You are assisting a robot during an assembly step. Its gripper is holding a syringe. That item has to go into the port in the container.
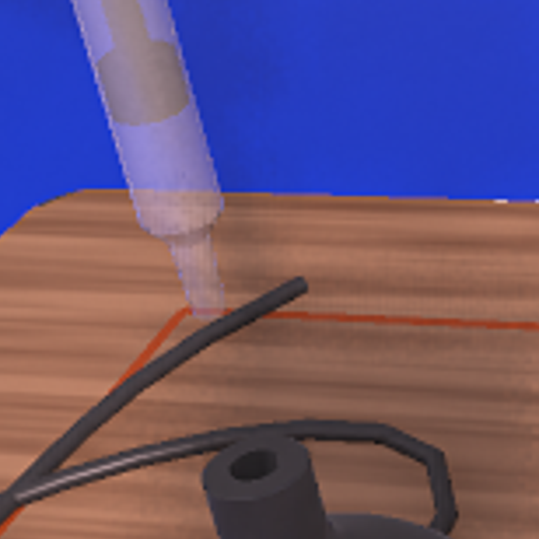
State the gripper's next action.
It's lined up and straight, so push it straight in.
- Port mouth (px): (254, 465)
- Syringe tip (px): (210, 311)
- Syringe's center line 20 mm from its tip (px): (166, 159)
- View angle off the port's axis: 57°
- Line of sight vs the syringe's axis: 61°
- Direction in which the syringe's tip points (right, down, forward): [0.11, 0.83, 0.55]
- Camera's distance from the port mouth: 27.0 cm
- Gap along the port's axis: 22.3 mm
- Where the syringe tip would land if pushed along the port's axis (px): (254, 465)
